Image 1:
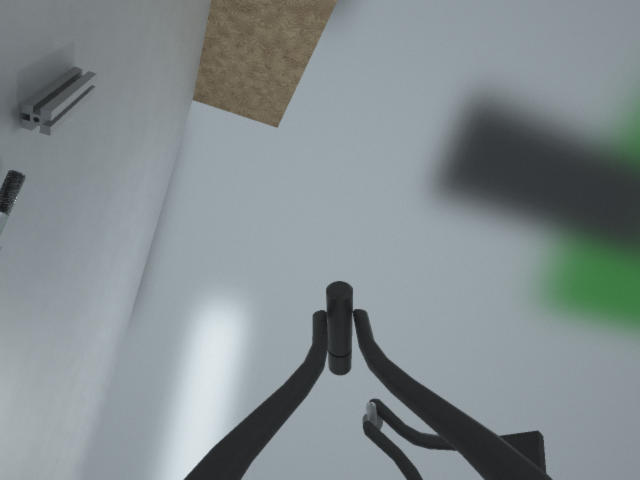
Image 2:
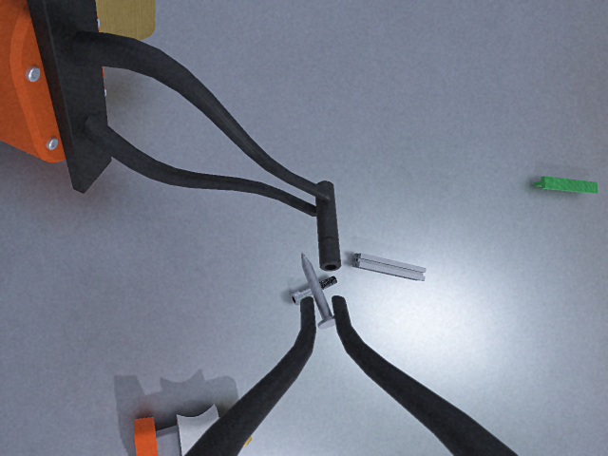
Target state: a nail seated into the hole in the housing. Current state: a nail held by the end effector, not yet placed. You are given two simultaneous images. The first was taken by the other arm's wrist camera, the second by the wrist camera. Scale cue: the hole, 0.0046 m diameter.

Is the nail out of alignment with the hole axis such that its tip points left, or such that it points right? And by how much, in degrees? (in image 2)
Left, 17 degrees
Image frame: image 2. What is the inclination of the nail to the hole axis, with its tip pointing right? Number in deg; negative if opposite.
-17
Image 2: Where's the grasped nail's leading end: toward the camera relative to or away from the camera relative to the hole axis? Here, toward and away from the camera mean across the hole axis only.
Toward
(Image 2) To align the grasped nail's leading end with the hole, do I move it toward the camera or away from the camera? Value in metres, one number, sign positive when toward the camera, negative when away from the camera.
-0.014
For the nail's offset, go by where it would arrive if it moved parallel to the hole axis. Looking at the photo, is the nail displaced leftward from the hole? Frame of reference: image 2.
Yes
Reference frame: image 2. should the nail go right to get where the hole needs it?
yes
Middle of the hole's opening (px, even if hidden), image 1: (339, 366)
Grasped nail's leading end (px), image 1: (370, 402)
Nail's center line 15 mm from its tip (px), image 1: (371, 414)
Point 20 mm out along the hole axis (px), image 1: (340, 398)
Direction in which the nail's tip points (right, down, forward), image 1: [-0.13, -0.58, -0.81]
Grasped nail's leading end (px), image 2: (301, 252)
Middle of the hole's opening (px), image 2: (330, 267)
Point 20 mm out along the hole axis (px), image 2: (334, 319)
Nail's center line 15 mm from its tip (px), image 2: (317, 291)
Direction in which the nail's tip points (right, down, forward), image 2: [-0.33, -0.81, 0.49]
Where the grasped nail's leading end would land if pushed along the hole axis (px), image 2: (301, 252)
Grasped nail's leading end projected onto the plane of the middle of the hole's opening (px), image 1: (370, 402)
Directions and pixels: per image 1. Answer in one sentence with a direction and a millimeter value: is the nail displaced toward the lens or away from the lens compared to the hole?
It is displaced 13 mm toward the lens.
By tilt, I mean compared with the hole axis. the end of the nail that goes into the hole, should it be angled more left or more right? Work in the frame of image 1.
right
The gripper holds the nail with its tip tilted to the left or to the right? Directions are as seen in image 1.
The tip is tilted to the left.
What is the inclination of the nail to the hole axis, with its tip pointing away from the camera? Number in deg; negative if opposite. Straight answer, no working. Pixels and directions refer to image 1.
-17
